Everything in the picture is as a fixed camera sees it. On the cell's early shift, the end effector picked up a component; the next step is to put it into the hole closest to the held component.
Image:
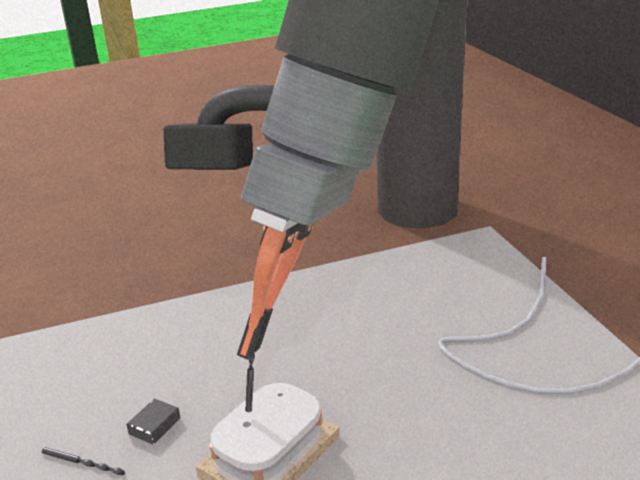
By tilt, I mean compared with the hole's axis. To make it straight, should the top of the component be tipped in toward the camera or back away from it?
It should be tipped 17 degrees in toward the camera.

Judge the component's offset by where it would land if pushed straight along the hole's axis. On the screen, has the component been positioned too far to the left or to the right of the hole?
It has been positioned too far to the right.

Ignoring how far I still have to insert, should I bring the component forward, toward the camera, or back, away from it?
I should bring it forward.

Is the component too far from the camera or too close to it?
Too far from the camera, by 6 mm.

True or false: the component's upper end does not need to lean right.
true

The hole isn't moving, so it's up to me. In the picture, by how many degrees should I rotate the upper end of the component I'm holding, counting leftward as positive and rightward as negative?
9°
